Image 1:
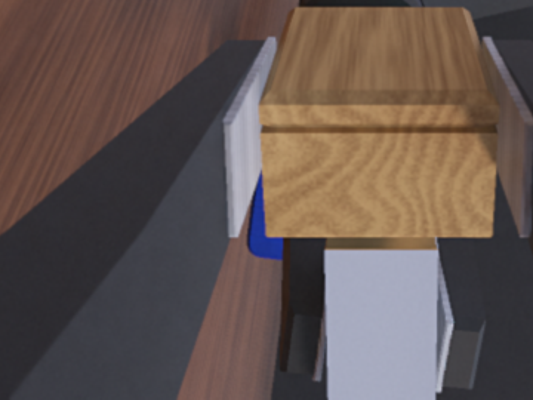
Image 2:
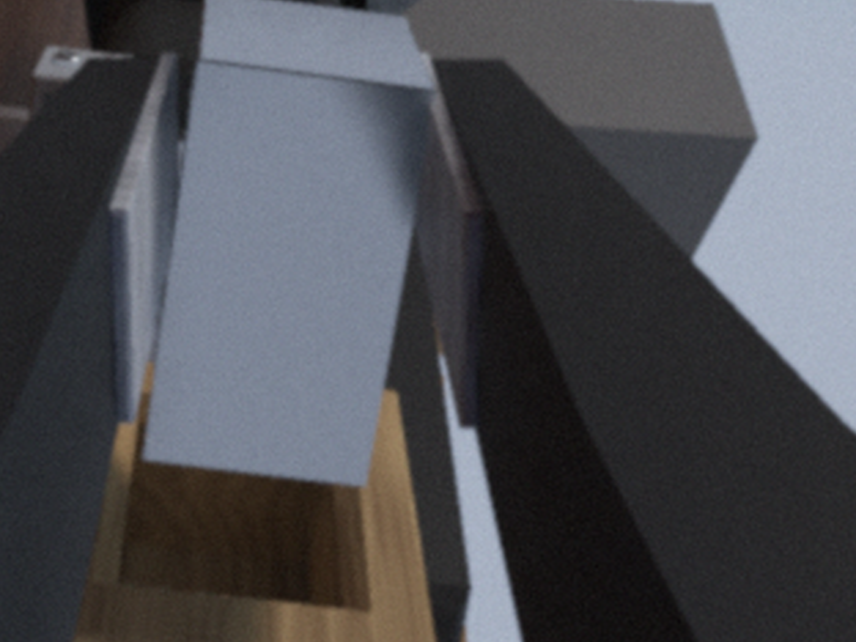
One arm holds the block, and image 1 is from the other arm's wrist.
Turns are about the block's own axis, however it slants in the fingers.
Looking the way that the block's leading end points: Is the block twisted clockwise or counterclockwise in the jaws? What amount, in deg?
2° counterclockwise
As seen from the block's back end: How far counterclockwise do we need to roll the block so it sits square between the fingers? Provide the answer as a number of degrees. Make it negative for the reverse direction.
-2
